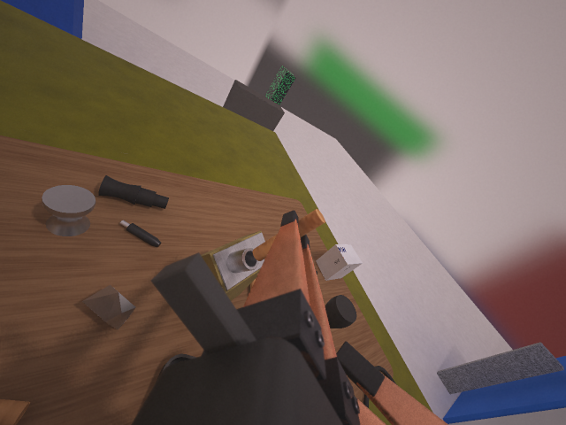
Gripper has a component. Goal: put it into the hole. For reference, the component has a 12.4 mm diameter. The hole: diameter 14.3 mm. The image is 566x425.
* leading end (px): (257, 254)
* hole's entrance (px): (251, 258)
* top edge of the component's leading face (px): (254, 248)
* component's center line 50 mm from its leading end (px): (303, 226)
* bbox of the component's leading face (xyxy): [252, 248, 262, 261]
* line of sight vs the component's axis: 55°
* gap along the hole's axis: 5.8 mm
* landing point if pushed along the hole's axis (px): (253, 255)
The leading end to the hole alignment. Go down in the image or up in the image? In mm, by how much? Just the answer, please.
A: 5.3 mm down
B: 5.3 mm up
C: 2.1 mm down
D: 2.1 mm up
C
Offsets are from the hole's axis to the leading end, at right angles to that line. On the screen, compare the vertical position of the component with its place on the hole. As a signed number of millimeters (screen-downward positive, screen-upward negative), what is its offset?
-2.1 mm
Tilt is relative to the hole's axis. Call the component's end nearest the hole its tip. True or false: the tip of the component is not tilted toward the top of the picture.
True
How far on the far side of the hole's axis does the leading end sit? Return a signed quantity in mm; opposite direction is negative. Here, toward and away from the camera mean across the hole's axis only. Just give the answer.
3.2
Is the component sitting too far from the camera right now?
Yes
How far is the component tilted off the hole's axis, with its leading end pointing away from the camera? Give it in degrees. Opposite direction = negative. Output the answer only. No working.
-8
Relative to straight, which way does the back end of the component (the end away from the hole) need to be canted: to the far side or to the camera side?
Camera side
